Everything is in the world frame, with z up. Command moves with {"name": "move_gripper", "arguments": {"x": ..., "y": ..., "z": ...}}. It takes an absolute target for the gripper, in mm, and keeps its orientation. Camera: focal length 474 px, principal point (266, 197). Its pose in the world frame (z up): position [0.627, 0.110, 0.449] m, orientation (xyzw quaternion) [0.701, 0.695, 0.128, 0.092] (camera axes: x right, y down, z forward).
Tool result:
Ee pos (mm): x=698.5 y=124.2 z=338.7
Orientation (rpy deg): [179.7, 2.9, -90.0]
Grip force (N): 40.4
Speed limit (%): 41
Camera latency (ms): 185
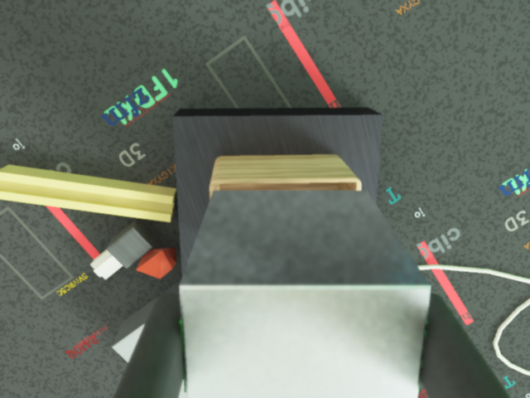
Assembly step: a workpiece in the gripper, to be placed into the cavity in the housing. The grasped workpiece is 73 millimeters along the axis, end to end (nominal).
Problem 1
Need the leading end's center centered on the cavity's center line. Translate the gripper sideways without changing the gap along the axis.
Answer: {"name": "move_gripper", "arguments": {"x": 701.3, "y": 124.3, "z": 338.7}}
